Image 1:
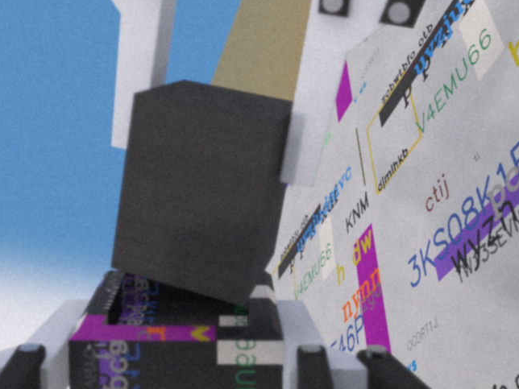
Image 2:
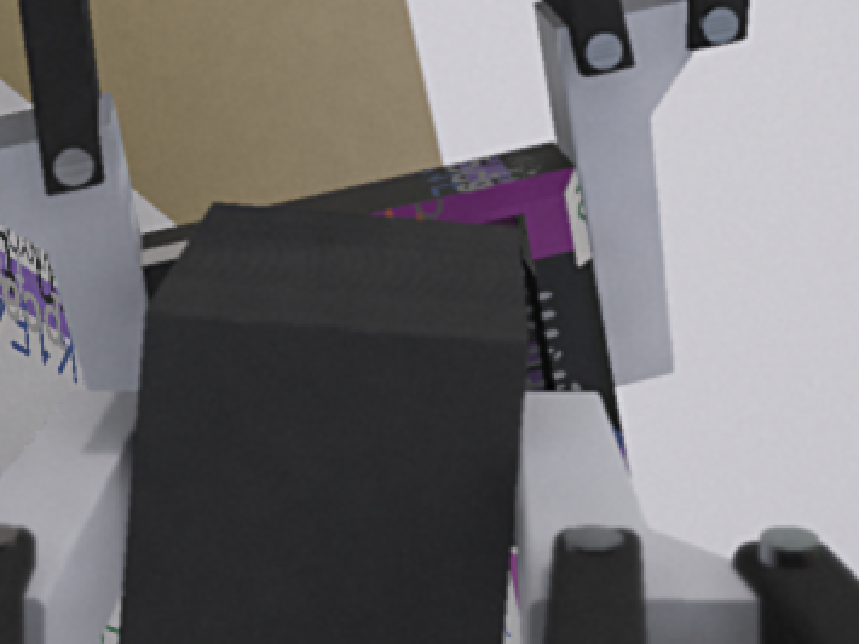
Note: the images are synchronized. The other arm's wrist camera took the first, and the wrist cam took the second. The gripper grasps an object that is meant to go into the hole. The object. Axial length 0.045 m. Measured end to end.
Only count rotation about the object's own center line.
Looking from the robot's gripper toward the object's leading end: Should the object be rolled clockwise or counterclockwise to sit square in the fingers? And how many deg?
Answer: Counterclockwise, 4 degrees

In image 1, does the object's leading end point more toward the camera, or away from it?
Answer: Away
